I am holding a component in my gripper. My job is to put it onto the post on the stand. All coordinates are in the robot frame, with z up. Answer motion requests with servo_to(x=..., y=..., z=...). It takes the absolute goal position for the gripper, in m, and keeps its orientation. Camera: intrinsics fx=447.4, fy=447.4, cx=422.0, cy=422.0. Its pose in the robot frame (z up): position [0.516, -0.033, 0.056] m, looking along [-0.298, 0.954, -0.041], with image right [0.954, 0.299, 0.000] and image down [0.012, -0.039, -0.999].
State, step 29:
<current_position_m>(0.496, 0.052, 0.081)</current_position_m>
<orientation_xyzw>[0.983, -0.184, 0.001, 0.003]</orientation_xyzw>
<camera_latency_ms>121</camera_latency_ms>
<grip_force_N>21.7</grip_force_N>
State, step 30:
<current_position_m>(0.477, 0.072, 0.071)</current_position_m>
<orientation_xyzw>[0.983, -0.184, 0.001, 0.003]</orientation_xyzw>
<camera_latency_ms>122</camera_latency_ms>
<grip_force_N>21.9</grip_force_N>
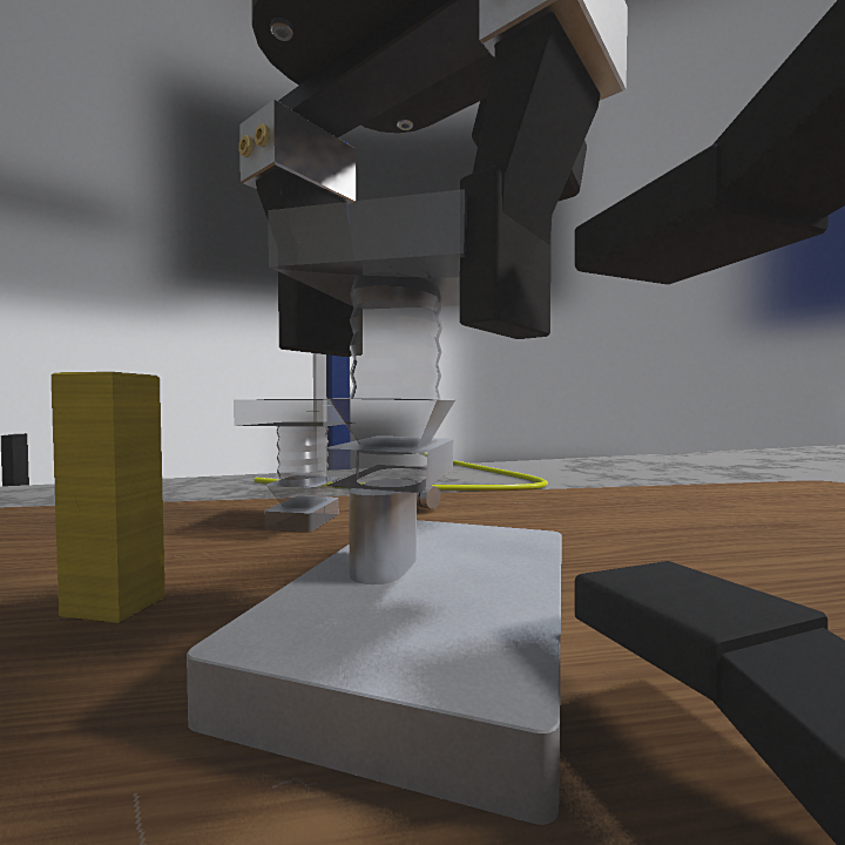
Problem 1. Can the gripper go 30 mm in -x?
servo_to(x=0.447, y=0.072, z=0.071)
